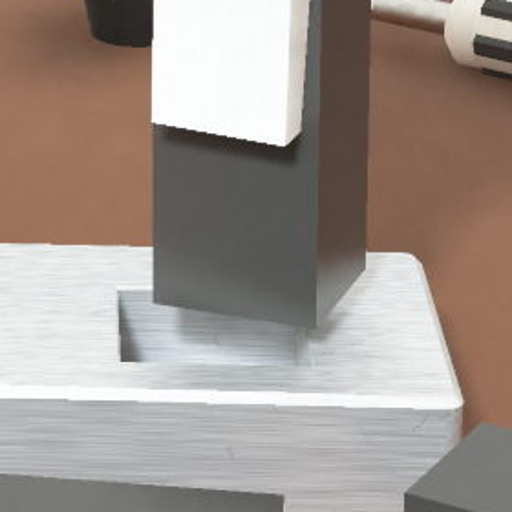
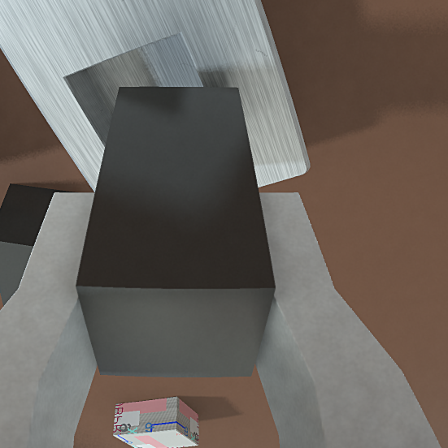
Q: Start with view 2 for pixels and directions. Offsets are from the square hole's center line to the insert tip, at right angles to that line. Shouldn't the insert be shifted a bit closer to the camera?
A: Yes

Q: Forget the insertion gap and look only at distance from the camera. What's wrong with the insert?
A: Too far from the camera.

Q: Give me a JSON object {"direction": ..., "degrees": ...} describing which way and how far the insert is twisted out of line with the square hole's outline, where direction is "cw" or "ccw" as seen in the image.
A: {"direction": "cw", "degrees": 21.9}

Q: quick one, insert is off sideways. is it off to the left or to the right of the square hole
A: to the right
